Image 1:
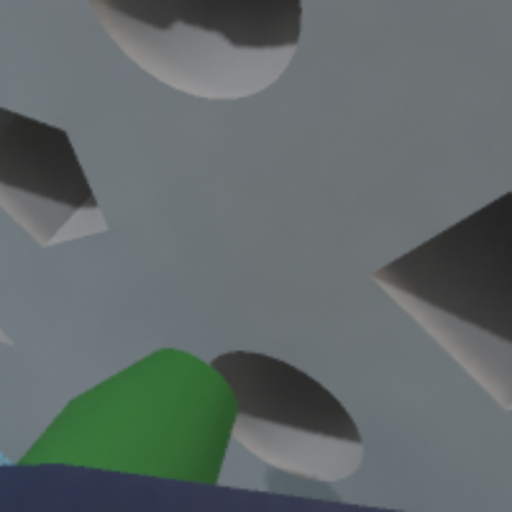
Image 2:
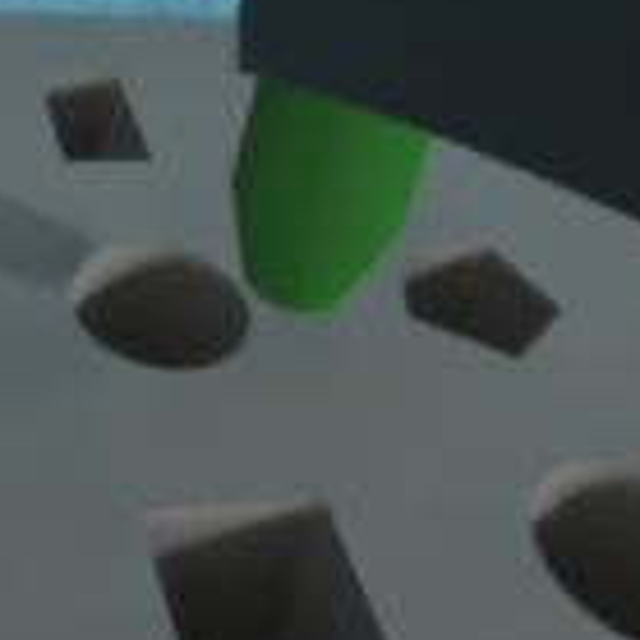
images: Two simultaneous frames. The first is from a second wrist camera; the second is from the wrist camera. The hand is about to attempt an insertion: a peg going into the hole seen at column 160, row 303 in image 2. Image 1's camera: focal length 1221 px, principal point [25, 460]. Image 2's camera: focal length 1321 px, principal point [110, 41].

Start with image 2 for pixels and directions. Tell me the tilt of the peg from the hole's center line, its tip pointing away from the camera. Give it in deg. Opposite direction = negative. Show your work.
If it were straight, the peg would be seen about 52° from end-on
It's seen about 52° from end-on
Its rear end leans 52 - 52 = 0°
Answer: 0
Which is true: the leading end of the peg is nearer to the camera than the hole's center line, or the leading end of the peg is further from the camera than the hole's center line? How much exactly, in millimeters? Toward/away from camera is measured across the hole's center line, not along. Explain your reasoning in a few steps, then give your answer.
Image 2: tip at [293, 278], hole at [160, 303]
Image 1: tip at [192, 387], hole at [281, 418]
Let g be the gap along the axis, d the offset away from image 2's camera, and s the offset to the right in image 2
s ≈ 16.0 mm
In image 2 it looks 7.3 mm out along the axis: 0.76 g + 0.65 d - 0.04 s = 7.3
In image 1 it looks -11.4 mm across the axis (right is positive): -0.68 d - 0.74 s = -11.4
Solving: g = 11.0 mm, d = -0.6 mm
Answer: Nearer, 0.6 mm
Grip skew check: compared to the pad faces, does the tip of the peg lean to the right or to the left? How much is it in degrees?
0 degrees
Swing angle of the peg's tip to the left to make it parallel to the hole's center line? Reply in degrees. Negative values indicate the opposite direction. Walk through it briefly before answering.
Tip at [293, 278]
20 mm back along its center line: [330, 153]
If it were straight, that would be at [330, 153]
The difference has a component of 0.0 px to the left
At about 8.3 px/mm, that's 0.0 / 8.3 = 0.0 mm
Its rear end leans asin(0.0 / 20) = 0° that way
Answer: 0
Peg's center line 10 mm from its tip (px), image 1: [149, 441]
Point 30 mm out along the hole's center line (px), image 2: [203, 121]
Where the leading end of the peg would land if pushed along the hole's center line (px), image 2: [274, 339]
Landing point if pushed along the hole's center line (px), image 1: [236, 331]
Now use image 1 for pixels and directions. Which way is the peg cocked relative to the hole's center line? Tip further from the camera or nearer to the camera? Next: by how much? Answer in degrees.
0 degrees
